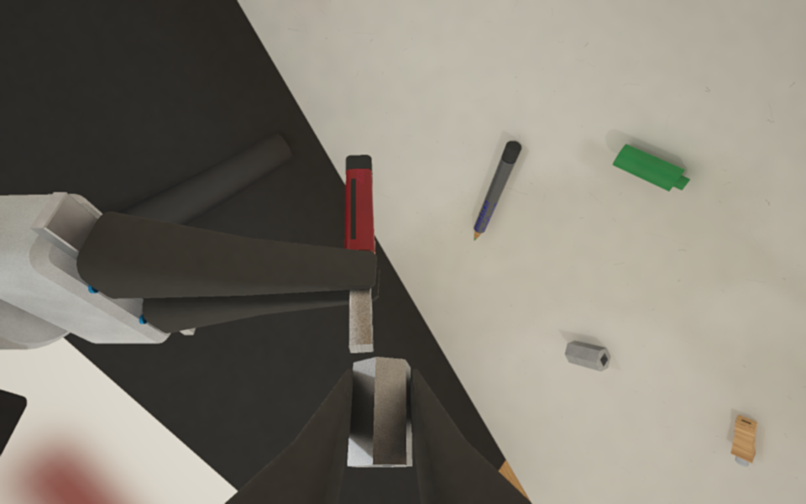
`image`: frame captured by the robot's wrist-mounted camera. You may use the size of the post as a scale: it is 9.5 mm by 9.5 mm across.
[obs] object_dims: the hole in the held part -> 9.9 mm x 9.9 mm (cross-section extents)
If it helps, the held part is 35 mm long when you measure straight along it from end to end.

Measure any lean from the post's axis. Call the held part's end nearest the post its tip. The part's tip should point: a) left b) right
a

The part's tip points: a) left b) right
b

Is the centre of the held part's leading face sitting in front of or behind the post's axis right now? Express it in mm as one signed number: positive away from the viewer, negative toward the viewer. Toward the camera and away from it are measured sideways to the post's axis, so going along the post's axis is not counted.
-4

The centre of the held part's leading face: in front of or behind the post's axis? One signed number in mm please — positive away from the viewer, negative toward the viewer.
-4

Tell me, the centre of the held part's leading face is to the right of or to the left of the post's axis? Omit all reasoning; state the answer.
right

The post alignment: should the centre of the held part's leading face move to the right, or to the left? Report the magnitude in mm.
left, 8 mm

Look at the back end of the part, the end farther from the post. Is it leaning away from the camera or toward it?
Away

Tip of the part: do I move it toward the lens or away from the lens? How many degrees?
Away from the lens, 2°

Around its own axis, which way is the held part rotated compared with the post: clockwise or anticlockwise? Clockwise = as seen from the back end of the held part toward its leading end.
anticlockwise

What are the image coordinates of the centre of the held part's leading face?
(382,364)

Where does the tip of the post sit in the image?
(361,348)

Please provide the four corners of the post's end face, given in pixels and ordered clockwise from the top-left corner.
(348,345), (372,344), (373,351), (350,352)

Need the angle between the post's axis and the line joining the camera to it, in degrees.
71°

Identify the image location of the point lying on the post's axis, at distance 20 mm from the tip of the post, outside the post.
(361,399)

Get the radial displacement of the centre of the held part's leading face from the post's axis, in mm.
9 mm
